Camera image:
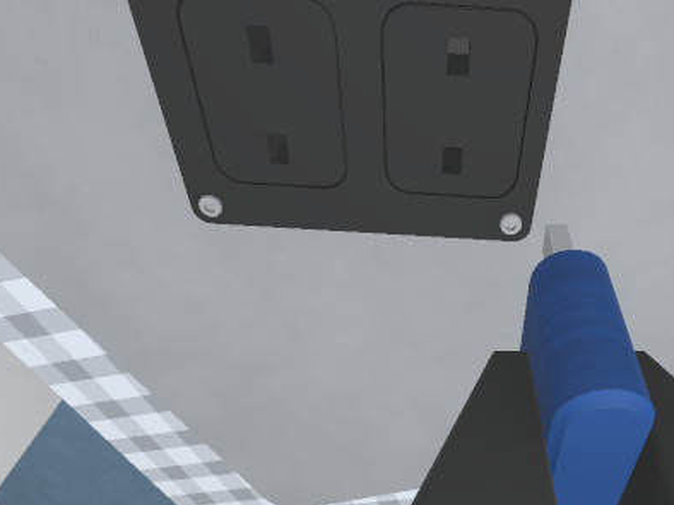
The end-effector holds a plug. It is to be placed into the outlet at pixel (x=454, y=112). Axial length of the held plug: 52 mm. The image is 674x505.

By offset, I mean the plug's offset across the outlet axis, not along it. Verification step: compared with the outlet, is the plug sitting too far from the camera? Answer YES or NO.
YES
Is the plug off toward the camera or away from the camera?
away from the camera
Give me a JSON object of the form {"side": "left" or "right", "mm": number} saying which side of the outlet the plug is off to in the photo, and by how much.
{"side": "right", "mm": 17.0}
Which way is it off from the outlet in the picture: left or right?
Right
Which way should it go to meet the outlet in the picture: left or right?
Left
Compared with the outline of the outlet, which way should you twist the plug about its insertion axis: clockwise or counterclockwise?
Twist it clockwise.
